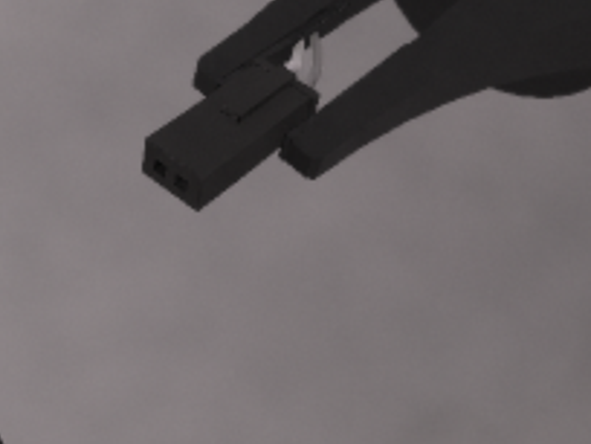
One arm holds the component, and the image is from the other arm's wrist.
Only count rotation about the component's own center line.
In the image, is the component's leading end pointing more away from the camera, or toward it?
toward
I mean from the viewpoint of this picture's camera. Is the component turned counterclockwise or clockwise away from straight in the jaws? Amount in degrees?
counterclockwise, 6 degrees
